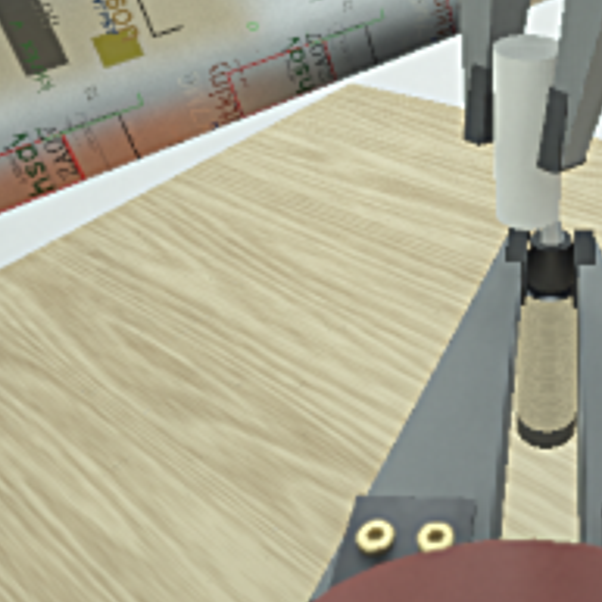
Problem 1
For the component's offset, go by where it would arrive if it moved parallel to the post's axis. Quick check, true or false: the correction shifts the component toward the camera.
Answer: False

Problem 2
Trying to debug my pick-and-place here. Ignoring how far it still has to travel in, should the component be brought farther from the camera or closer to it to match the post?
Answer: Farther

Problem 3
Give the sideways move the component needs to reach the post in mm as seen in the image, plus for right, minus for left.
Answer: +5.8 mm
